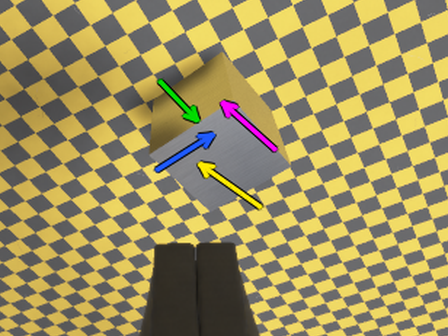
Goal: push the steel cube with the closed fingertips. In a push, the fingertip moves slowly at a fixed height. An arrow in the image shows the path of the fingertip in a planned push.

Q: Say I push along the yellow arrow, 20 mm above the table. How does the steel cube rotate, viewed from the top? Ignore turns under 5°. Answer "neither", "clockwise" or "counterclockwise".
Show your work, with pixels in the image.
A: The push goes from [260, 206] to [200, 164].
In the image, it goes mostly left.
The center of mass is at [216, 130]. Projected to the push's height, it's at [215, 125].
The push's line passes below the center of mass.
Pushing left, below the center of mass, turns it clockwise.
Answer: clockwise
